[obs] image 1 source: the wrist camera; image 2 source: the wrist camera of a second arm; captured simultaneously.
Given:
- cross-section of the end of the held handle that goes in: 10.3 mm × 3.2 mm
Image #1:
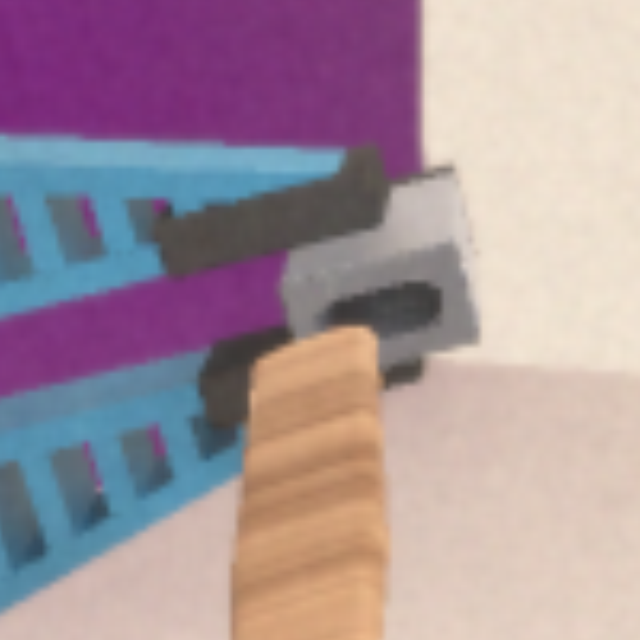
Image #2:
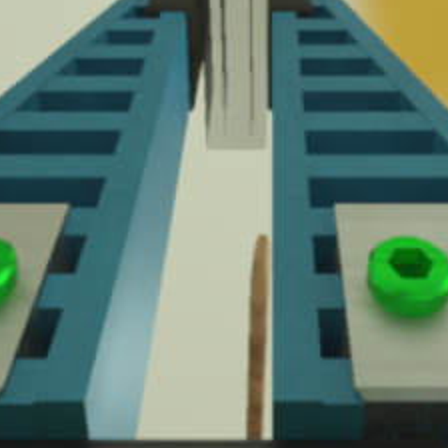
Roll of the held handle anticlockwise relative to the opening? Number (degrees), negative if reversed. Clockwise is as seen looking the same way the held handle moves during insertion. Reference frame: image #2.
4
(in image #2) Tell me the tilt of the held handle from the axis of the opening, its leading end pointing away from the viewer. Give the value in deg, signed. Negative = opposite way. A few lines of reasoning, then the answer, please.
Leading end at (261, 247)
30 mm back along its center line: (257, 363)
If it were straight, that would be at (262, 368)
The difference has a component of 4.7 px away from the viewer
At about 4.65 px/mm, that's 4.7 / 4.65 = 1.0 mm
Its back end leans asin(1.0 / 30) = 2° that way, so its leading end points toward the viewer
Answer: -2
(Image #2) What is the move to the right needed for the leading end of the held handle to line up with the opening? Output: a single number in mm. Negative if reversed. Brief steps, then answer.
Leading end at (261, 247), opening at (239, 119)
Gap along the axis ≈ 23.9 mm
Pushed straight in, it lands at (260, 134)
Its miss has a component of 21.5 px to the right
Scale that way ≈ 6.09 px/mm
Offset = 21.5 / 6.09 = 3.5 mm
Answer: -3.5
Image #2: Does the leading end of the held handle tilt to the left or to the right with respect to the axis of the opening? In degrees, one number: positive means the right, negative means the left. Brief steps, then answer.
Leading end at (261, 247)
30 mm back along its center line: (257, 363)
If it were straight, that would be at (262, 368)
The difference has a component of 4.8 px to the left
At about 5.25 px/mm, that's 4.8 / 5.25 = 0.9 mm
Its back end leans asin(0.9 / 30) = 2° that way, so its leading end points to the right
Answer: 2
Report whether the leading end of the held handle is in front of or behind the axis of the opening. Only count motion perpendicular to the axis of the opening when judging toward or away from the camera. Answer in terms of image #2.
In front
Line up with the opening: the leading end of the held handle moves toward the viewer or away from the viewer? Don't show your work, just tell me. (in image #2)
Away
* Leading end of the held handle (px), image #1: (315, 348)
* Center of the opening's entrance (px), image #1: (380, 314)
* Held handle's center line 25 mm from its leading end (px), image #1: (313, 436)
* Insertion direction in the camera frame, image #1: [0.02, -0.39, 0.92]
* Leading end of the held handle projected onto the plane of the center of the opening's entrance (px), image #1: (327, 286)
